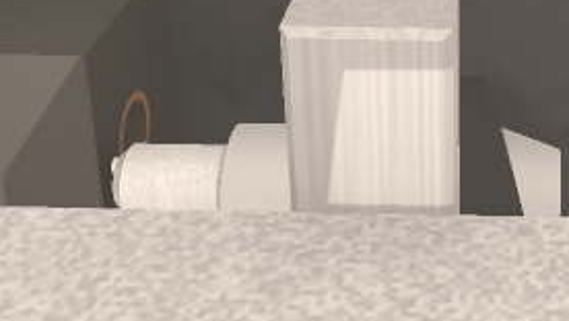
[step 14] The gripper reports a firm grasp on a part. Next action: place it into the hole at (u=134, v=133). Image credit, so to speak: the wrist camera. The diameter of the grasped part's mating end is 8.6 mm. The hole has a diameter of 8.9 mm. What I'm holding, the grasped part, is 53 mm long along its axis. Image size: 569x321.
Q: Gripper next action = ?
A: Shift the part 6 mm up in the image and 7 mm away from the camera. Then push it straight in.
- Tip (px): x=121, y=179
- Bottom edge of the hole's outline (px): x=131, y=168
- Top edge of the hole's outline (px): x=138, y=98
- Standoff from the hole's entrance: 1 mm
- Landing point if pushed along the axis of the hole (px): x=111, y=178
